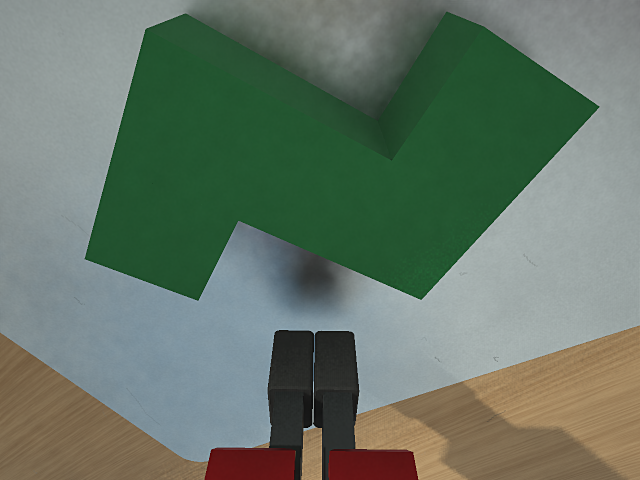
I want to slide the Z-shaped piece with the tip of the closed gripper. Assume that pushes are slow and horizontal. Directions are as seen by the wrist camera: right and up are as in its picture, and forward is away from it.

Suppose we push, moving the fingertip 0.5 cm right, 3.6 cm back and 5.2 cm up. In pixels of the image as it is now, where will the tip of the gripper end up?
(335, 145)

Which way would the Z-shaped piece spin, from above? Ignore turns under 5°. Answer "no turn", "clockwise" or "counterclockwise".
counterclockwise

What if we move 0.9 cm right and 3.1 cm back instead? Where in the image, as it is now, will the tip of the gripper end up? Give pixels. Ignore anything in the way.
(351, 389)

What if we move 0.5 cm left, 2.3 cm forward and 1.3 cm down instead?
(301, 369)
